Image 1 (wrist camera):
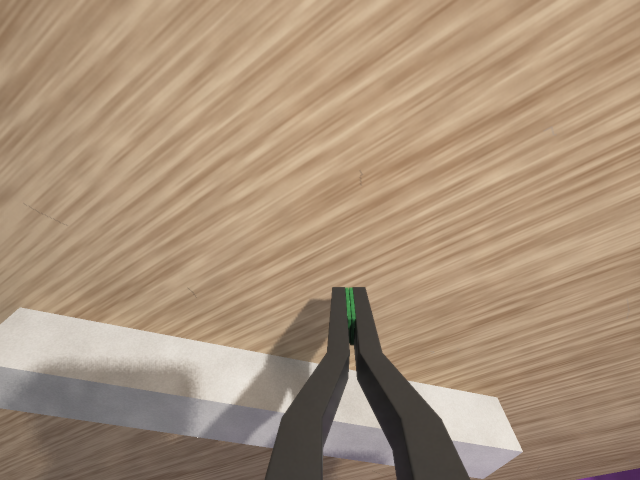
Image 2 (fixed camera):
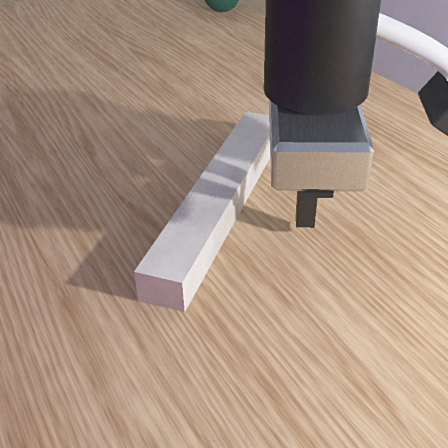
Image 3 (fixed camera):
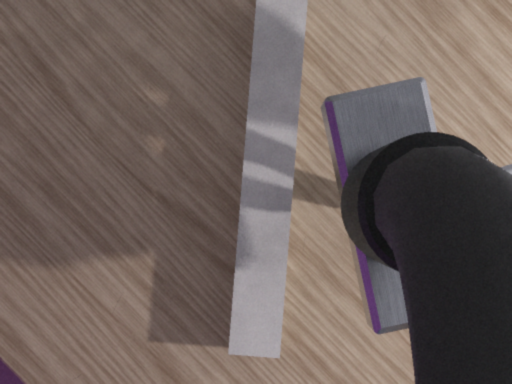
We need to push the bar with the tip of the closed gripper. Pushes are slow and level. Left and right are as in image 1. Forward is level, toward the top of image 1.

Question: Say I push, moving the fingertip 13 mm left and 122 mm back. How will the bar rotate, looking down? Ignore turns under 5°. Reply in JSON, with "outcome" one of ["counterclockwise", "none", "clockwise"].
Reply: {"outcome": "clockwise"}

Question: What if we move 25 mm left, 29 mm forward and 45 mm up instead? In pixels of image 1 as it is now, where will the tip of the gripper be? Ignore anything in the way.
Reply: (247, 356)

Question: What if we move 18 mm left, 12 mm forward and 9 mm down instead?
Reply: (300, 260)

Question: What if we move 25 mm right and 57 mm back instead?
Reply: (394, 386)
